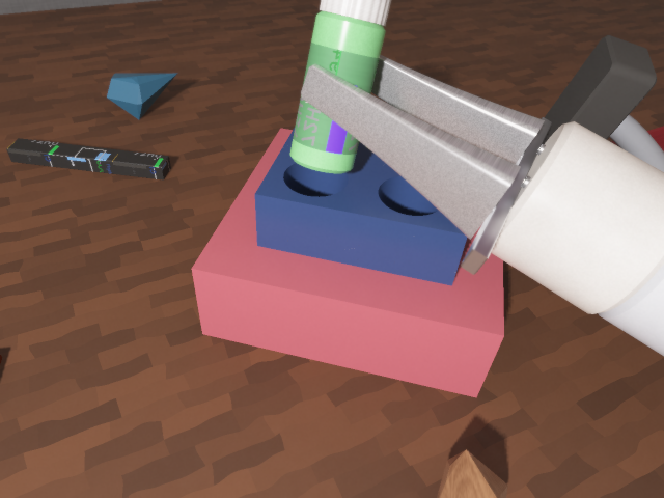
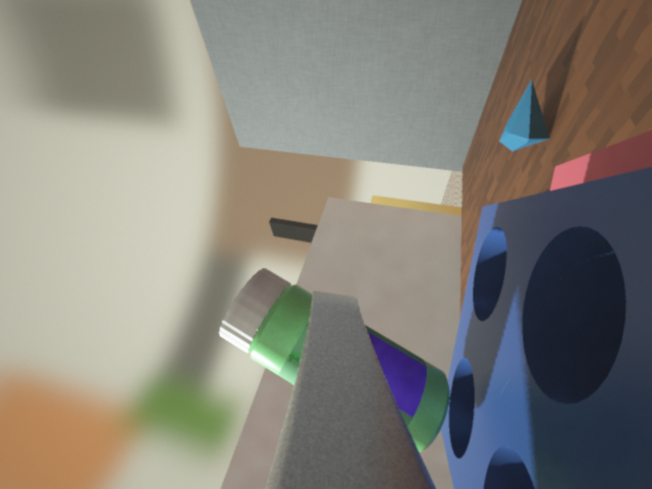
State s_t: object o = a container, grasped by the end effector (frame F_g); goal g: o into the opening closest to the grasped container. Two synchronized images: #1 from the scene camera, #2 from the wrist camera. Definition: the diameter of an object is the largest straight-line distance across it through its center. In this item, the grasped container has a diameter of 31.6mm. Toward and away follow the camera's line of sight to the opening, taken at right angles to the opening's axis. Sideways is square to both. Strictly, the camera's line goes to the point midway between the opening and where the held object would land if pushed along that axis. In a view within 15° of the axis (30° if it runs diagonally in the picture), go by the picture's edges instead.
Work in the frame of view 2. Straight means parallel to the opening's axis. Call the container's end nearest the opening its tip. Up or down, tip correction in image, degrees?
Up 15.5°
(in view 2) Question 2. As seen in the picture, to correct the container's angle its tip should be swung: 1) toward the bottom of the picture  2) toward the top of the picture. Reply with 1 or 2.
2
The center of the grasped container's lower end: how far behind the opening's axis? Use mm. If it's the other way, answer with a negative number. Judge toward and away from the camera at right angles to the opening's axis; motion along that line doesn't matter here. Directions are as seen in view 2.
-0.6
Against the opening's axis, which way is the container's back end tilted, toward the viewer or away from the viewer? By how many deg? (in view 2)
14.3° toward
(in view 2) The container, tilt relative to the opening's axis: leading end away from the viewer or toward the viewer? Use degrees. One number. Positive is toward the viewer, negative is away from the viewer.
-14.3
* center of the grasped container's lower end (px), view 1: [320, 164]
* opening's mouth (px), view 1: [316, 177]
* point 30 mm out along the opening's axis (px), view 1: [318, 124]
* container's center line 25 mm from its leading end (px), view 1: [331, 113]
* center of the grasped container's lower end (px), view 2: [427, 412]
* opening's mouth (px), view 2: [460, 405]
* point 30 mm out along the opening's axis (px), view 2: [378, 383]
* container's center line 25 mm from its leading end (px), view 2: [367, 376]
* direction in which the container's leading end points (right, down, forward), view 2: [0.86, 0.50, -0.09]
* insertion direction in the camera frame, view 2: [0.96, 0.17, -0.21]
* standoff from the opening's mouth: 11.2 mm
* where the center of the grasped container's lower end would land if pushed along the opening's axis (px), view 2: [459, 421]
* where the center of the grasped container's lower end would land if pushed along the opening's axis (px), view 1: [319, 183]
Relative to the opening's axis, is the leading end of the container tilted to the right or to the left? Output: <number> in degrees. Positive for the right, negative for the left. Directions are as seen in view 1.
-9.0
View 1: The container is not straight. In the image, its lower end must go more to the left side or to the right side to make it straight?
right
